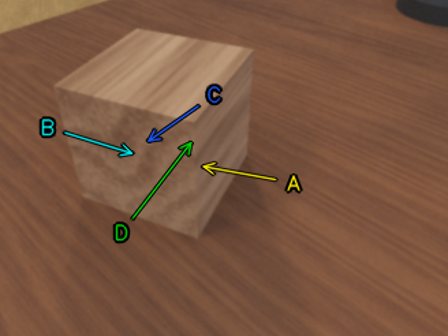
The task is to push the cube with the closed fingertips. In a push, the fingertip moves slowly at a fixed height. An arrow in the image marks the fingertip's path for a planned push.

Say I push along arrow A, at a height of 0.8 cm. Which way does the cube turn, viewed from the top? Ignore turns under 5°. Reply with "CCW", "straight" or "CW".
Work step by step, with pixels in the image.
The push goes from (275, 179) to (203, 166).
In the image, it goes mostly left.
The center of mass is at (165, 125). Projected to the push's height, it's at (168, 162).
The push's line passes through the center of mass.
Pushing left, through the center of mass, slides it with almost no turn.
Answer: straight
